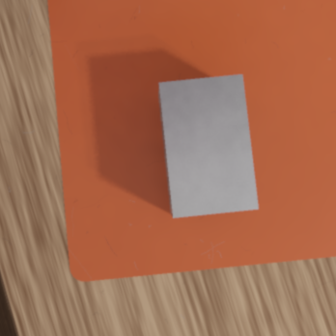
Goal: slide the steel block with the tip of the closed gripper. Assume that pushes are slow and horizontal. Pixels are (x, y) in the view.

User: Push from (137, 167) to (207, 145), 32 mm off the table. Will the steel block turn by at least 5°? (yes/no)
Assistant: no
